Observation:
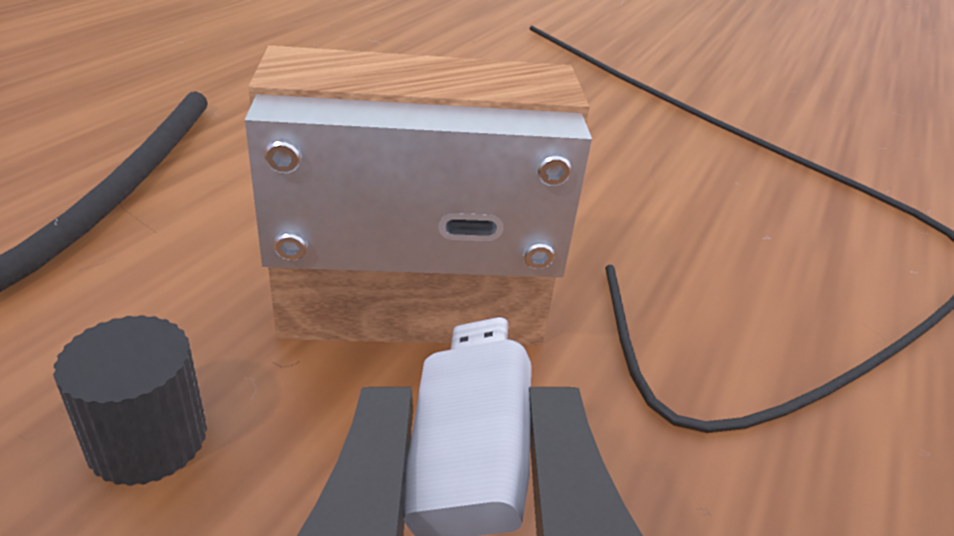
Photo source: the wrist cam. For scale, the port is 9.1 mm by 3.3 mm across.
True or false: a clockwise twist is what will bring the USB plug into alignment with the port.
True
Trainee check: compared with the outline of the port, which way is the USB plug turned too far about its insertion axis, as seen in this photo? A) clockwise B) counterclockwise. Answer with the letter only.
B
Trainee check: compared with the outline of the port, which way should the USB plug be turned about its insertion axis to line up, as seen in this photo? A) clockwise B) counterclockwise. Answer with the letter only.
A
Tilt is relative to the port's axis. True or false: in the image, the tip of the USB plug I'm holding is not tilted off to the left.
True
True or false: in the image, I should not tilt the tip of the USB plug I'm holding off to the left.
False
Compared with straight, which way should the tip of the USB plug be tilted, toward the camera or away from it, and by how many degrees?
Away from the camera, 2°
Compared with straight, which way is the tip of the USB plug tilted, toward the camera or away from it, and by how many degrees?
Toward the camera, 2°
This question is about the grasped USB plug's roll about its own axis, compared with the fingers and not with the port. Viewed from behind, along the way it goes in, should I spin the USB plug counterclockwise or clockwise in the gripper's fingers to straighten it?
clockwise
